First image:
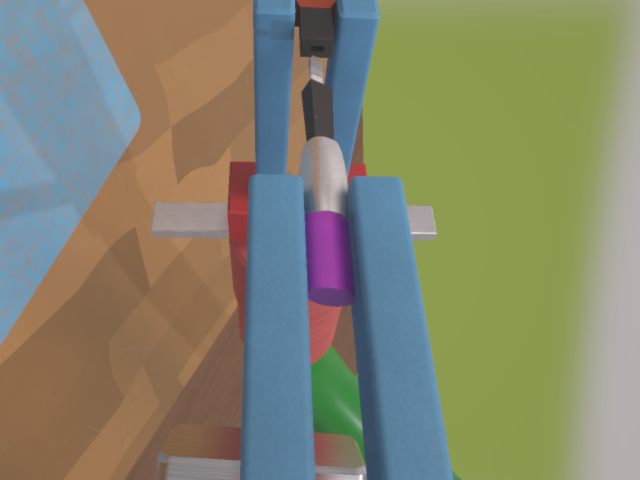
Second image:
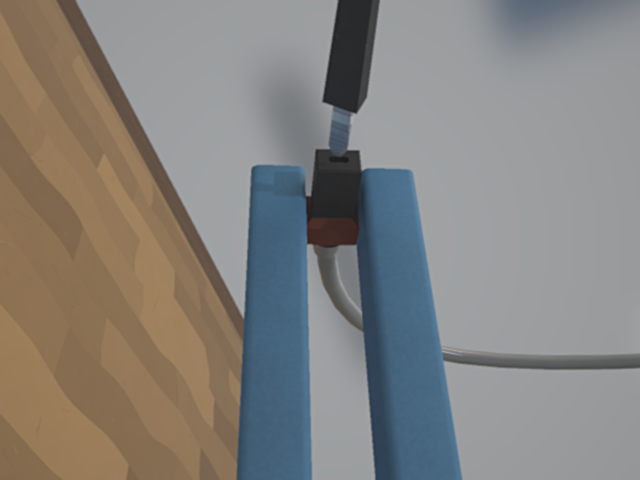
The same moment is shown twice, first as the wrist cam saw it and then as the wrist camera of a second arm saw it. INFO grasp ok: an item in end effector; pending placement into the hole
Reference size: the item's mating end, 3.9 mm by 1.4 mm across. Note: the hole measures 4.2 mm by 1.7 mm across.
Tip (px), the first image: (314, 57)
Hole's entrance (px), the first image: (317, 48)
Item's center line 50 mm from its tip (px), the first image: (324, 200)
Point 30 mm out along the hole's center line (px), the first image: (322, 125)
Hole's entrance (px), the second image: (338, 159)
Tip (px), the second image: (336, 154)
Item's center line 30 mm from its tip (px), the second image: (357, 11)
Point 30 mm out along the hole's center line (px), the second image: (359, 21)
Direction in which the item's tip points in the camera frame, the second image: [-0.08, 0.60, 0.80]
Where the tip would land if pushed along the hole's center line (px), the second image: (335, 163)
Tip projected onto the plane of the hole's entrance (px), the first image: (314, 52)

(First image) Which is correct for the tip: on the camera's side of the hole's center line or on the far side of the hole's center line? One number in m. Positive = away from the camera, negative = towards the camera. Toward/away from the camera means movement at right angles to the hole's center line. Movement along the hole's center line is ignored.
+0.001

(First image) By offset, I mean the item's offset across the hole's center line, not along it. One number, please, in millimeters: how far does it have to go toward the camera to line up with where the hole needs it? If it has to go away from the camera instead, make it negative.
+1 mm

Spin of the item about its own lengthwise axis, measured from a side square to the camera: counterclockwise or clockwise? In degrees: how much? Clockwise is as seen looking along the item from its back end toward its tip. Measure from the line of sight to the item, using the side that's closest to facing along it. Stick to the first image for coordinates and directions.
Clockwise, 33.2 deg

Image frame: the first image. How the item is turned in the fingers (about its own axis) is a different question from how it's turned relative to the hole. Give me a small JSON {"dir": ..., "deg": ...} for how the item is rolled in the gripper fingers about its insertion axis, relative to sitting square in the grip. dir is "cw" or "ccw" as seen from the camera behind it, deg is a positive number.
{"dir": "cw", "deg": 25.6}

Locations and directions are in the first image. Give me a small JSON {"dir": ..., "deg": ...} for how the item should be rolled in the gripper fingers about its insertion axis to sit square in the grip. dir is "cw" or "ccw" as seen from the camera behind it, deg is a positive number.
{"dir": "ccw", "deg": 25.6}

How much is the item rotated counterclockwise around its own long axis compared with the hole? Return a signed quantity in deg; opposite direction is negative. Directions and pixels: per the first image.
-25.6

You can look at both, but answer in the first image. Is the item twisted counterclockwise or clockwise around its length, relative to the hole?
Clockwise
